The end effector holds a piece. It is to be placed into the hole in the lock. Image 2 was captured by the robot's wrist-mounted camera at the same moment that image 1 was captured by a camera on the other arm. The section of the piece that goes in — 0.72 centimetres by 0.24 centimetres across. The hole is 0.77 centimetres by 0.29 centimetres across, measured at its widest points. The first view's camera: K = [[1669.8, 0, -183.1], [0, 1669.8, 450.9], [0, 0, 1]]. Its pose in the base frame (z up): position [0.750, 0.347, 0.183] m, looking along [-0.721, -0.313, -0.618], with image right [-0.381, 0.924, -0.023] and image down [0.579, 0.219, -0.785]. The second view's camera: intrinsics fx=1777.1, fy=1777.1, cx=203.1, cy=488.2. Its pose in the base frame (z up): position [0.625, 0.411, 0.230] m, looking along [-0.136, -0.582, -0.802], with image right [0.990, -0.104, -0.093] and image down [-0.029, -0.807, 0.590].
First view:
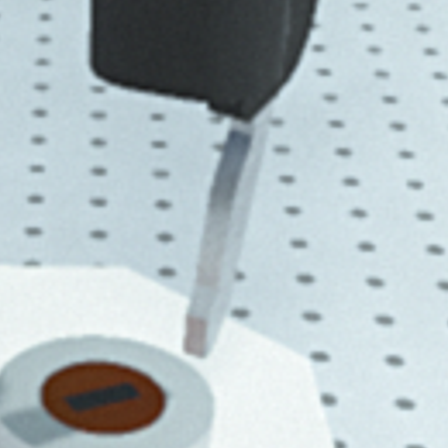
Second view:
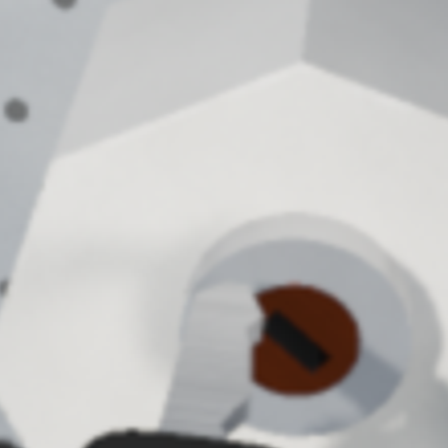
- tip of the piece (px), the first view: (197, 351)
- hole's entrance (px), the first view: (102, 397)
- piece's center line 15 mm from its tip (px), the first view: (225, 224)
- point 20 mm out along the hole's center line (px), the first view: (119, 230)
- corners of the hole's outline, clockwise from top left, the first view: (62, 397), (129, 381), (142, 397), (75, 413)
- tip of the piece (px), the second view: (236, 295)
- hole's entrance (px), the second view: (295, 341)
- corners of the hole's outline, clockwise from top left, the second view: (256, 326), (277, 308), (333, 356), (312, 374)
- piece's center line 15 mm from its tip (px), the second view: (217, 372)
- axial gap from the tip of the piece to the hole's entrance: 4.7 mm
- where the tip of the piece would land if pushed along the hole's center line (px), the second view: (239, 270)
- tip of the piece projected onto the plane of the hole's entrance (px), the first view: (191, 388)
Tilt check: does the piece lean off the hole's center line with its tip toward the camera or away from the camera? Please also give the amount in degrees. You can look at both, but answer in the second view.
away, 3.0°
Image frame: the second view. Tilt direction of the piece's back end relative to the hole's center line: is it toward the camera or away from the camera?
toward
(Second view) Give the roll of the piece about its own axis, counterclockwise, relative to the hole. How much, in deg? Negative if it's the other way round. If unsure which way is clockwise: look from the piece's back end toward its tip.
39.0
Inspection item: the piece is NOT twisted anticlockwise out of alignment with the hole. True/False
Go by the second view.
False
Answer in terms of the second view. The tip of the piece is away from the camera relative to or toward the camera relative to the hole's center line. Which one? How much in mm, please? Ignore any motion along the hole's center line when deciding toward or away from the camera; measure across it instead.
toward, 7.2 mm
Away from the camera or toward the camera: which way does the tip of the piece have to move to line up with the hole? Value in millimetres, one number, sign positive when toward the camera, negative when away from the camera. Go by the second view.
-7.2
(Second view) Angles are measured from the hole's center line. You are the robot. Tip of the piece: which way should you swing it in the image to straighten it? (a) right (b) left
b
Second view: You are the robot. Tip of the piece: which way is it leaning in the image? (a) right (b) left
a
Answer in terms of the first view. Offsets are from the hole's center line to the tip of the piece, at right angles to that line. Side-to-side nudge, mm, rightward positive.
-9.0 mm
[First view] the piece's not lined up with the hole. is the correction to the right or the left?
to the left
